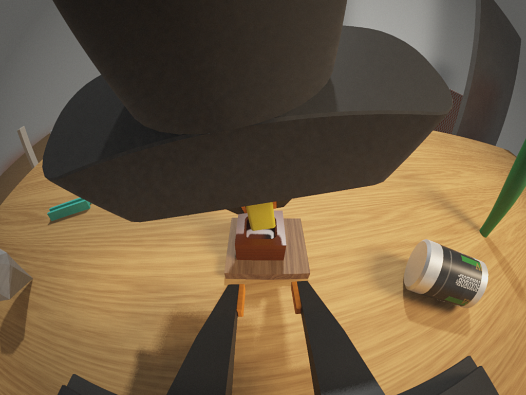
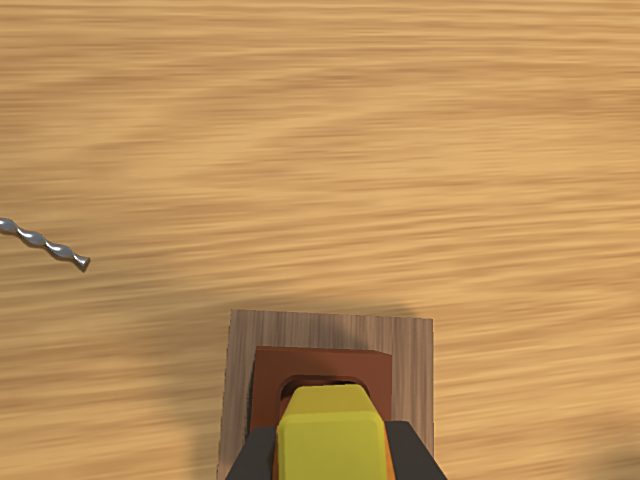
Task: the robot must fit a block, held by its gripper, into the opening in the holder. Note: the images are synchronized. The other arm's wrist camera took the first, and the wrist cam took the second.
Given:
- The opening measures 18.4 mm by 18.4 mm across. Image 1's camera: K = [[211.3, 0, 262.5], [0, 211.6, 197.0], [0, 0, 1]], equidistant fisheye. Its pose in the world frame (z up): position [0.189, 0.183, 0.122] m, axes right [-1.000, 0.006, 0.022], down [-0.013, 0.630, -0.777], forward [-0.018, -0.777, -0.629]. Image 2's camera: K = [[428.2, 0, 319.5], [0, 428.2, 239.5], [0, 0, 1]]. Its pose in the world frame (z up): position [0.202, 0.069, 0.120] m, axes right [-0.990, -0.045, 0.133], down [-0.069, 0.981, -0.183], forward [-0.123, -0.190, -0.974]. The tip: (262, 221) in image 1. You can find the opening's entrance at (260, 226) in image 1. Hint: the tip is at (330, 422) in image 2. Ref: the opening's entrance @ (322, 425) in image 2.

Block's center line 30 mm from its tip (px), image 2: (332, 470)
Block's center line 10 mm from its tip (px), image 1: (260, 210)
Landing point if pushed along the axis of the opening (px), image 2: (328, 419)
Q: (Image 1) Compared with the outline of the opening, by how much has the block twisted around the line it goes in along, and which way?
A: Anticlockwise, 5°.
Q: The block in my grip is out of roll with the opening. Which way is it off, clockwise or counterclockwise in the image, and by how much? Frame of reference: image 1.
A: Counterclockwise, by 5°.
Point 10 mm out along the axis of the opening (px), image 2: (329, 438)
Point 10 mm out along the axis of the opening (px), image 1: (260, 215)
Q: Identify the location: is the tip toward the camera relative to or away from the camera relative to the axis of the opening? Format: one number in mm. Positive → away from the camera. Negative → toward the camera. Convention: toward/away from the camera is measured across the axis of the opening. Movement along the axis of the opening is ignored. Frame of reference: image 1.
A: 1.3
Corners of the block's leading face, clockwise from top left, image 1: (251, 216), (271, 213), (274, 227), (253, 231)
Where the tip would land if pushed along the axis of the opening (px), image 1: (262, 225)
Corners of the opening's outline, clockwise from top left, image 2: (281, 379), (365, 382), (363, 472), (276, 472)
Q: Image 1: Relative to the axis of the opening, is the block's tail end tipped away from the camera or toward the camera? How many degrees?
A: 0 degrees
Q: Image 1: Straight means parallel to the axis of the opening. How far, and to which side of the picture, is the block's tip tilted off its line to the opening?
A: 8° to the right
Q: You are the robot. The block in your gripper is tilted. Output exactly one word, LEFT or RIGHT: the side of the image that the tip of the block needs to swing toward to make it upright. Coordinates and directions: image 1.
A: LEFT
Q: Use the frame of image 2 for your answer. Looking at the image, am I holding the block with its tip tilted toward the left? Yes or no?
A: No
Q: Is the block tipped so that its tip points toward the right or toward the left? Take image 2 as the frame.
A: Its tip points toward the right.
